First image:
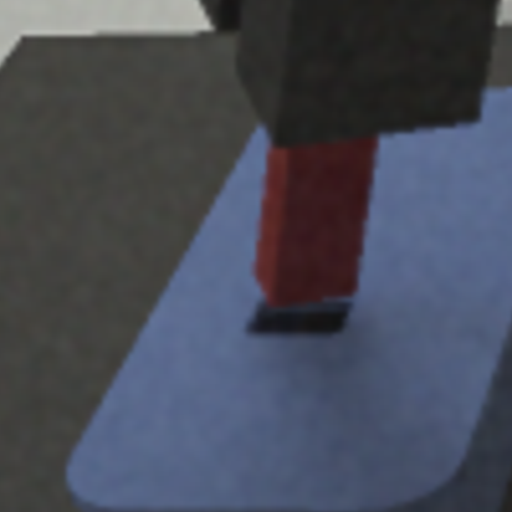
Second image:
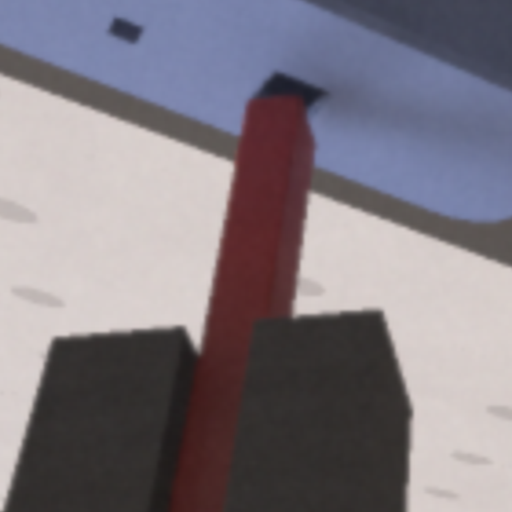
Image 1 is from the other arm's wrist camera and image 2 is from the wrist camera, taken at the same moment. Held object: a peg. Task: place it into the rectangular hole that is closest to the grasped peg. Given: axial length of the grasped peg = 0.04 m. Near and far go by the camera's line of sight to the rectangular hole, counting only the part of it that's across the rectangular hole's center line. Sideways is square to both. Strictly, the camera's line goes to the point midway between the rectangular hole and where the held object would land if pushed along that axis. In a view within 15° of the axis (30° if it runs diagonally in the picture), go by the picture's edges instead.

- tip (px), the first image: [304, 284]
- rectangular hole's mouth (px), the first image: [299, 315]
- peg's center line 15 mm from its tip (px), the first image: [322, 148]
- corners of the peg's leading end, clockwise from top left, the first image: [251, 271], [338, 258], [358, 296], [270, 310]
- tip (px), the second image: [282, 122]
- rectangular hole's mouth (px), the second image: [290, 97]
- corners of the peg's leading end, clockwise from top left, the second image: [245, 98], [301, 94], [317, 145], [264, 149]
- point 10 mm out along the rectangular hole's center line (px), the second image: [254, 188]
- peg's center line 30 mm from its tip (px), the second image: [235, 413]
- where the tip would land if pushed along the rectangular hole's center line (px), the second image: [293, 94]
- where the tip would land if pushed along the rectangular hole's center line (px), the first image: [310, 315]
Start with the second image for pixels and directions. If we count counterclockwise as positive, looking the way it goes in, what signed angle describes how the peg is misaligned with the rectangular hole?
33°
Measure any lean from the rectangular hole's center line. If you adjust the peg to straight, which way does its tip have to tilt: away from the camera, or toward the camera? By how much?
Toward the camera, 15 degrees
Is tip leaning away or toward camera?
away
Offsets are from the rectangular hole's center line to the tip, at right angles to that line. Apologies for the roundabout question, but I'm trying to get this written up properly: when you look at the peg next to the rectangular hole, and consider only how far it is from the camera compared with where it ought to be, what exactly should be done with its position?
Move it farther from the camera
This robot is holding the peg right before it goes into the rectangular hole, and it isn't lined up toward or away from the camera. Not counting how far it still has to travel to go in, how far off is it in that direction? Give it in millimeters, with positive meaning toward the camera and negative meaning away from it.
+1 mm
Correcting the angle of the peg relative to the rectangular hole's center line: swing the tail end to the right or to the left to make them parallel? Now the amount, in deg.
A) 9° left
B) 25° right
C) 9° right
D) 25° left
A
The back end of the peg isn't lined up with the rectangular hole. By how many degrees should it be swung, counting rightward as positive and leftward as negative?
-9°
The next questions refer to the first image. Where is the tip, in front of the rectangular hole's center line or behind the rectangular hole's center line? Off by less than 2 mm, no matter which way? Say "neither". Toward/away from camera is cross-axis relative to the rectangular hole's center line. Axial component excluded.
neither
